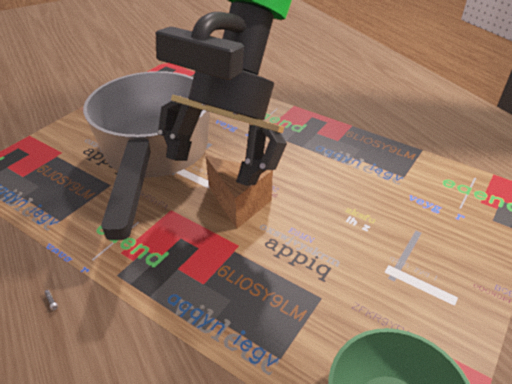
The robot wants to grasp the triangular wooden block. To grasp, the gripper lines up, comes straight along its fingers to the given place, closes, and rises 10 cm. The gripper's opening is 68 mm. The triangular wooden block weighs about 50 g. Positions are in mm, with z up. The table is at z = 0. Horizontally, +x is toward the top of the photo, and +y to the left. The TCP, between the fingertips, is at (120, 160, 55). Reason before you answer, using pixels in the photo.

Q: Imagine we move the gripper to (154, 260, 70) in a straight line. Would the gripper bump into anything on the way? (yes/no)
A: Path of the gripper's tip: (210, 171) to (111, 138)
Height above the table: 55 mm to 70 mm
After 27 mm, a finger hits the pan at (152, 135).
Answer: yes
